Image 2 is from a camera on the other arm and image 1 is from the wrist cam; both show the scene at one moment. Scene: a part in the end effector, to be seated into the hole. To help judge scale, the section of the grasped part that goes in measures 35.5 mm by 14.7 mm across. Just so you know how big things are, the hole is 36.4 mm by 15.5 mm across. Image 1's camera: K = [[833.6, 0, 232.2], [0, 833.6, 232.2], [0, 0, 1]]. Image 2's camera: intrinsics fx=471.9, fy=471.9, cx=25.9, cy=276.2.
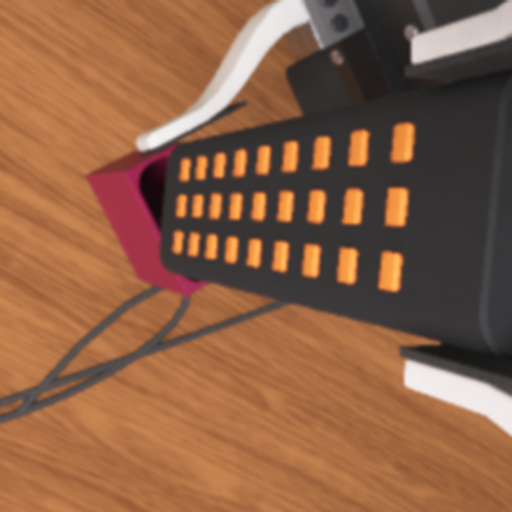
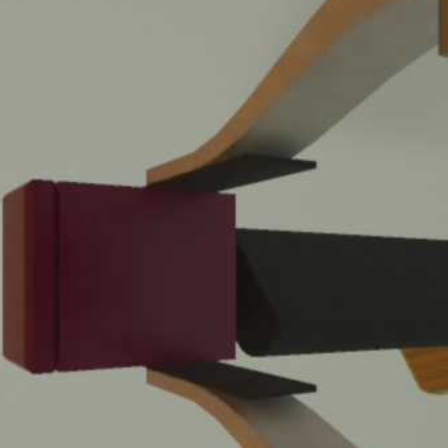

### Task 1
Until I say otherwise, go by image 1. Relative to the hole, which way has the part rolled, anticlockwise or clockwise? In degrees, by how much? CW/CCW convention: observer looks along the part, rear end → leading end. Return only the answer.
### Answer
Clockwise, 34°
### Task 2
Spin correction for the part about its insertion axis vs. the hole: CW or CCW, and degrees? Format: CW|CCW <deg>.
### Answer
CCW 34
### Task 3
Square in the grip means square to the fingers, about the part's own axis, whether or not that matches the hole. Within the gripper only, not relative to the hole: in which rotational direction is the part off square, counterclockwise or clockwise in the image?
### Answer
Clockwise
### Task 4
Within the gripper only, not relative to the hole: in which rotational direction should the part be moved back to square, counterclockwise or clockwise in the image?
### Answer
Counterclockwise
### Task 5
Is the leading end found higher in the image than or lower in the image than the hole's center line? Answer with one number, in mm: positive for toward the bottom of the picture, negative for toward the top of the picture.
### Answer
-3.0
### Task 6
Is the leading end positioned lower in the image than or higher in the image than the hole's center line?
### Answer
Higher
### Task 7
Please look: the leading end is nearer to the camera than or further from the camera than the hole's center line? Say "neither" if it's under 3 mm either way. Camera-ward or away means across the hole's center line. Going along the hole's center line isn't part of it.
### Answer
neither
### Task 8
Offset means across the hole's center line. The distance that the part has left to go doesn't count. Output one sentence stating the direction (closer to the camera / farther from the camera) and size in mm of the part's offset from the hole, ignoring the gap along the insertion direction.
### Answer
The part is 1.2 mm closer to the camera.
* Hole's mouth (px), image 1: [184, 219]
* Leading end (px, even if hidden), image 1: [189, 208]
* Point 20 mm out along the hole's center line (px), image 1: [208, 221]
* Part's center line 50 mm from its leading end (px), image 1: [264, 210]
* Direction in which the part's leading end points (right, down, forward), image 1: [-0.37, -0.03, 0.93]
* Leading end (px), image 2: [234, 289]
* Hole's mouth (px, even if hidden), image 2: [210, 276]
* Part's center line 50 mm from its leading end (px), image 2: [370, 289]
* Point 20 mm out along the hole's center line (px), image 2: [270, 276]
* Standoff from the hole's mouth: 7.3 mm
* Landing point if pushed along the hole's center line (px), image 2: [211, 289]
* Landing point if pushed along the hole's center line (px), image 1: [180, 208]
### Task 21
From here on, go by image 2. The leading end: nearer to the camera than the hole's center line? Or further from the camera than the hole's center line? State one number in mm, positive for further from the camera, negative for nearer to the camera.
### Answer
-0.5
